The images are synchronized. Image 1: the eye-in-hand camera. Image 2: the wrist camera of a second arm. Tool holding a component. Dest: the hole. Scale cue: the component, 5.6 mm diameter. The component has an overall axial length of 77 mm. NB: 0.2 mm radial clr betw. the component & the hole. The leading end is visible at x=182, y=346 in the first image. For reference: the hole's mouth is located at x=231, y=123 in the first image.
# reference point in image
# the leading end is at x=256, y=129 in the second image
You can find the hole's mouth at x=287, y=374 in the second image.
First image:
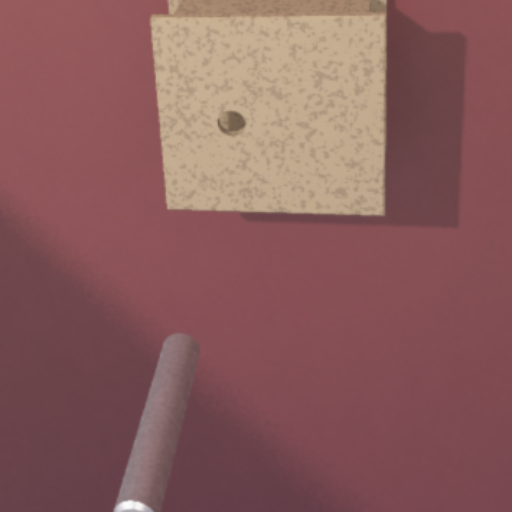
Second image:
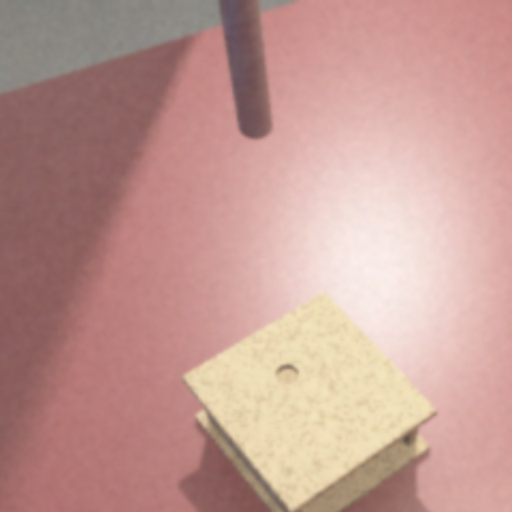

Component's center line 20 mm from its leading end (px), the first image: x=157, y=438
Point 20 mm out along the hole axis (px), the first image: x=218, y=168
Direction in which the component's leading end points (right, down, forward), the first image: [0.21, -0.43, 0.88]
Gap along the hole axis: 75 mm
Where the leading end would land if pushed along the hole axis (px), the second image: x=289, y=381
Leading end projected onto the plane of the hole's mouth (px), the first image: x=242, y=126

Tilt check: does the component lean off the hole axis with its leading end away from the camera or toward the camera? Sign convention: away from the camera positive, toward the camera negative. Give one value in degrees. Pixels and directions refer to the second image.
0
